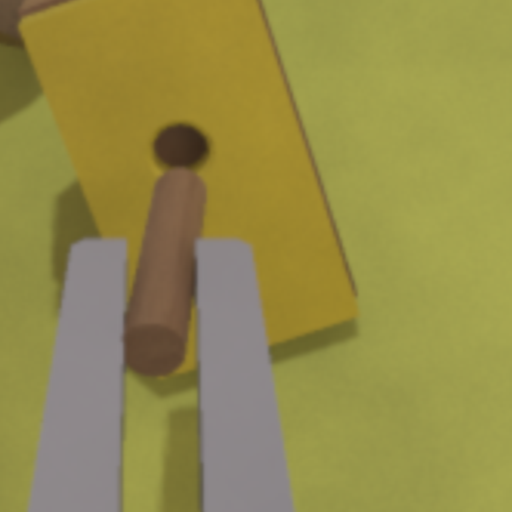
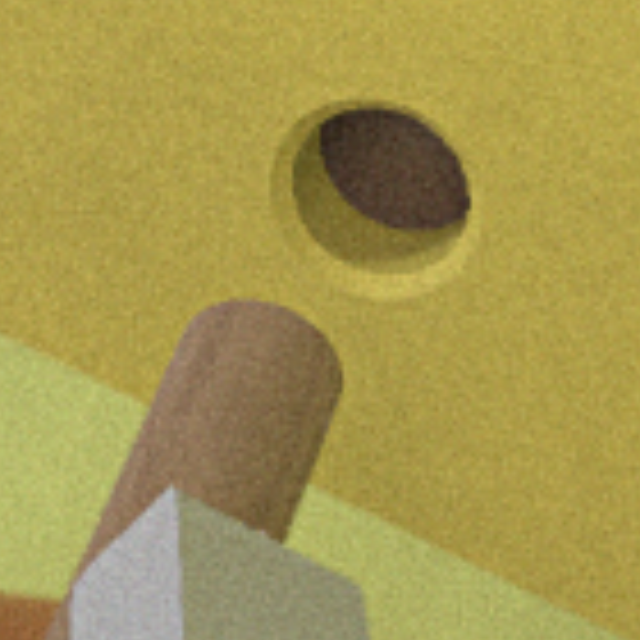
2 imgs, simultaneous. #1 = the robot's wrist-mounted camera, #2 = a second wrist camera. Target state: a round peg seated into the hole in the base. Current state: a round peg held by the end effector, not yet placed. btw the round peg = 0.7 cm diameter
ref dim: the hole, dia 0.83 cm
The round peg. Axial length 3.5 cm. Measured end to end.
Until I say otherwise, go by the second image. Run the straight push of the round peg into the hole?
Not yet. Swing the round peg's tail end 2 deg left and 9 deg toward the top of the picture, pivoting on its leading end. Then guide it straight in.
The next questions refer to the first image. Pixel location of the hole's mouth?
(180, 153)
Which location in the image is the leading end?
(180, 192)
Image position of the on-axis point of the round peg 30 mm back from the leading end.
(157, 322)
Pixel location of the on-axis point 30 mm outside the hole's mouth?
(184, 234)
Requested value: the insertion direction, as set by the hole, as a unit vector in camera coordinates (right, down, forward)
[0.00, -0.26, 0.97]
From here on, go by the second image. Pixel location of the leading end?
(260, 368)
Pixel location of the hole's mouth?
(375, 199)
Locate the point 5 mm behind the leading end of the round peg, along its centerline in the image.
(228, 443)
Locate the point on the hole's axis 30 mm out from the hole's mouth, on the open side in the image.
(168, 531)
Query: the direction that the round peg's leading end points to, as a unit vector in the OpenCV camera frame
[0.28, -0.53, 0.80]
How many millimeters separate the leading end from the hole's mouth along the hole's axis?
16.6 mm
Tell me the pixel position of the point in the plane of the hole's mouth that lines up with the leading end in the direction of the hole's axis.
(366, 199)
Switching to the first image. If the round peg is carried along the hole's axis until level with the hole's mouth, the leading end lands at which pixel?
(178, 151)
